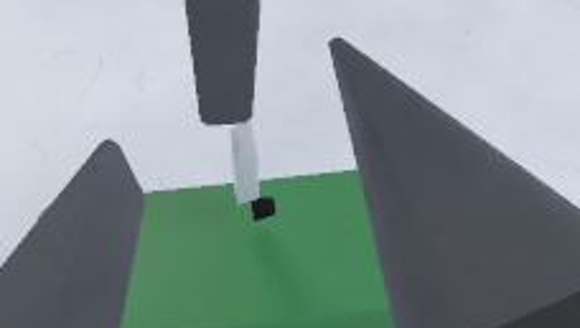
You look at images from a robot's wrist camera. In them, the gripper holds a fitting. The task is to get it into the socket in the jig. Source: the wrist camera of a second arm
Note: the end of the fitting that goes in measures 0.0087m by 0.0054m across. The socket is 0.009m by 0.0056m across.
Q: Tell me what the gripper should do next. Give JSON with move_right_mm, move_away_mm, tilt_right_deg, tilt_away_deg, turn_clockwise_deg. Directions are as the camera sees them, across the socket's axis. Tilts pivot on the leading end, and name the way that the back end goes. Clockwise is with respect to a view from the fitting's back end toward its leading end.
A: {"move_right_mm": 3.7, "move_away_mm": 2.2, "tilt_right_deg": 0, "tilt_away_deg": 0, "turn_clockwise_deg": 0}
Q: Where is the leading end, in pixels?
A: [247, 191]
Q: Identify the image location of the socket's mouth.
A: [263, 207]
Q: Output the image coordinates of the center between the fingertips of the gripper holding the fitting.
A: [223, 104]
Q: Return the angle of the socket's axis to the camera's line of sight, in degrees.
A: 45°
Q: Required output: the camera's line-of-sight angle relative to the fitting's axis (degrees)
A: 46°
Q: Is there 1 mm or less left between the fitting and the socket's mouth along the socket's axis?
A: no
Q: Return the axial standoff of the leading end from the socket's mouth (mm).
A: 8 mm
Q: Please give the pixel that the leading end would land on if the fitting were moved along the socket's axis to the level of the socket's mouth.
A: [248, 214]
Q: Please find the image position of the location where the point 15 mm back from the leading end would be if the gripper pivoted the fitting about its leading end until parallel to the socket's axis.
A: [244, 144]
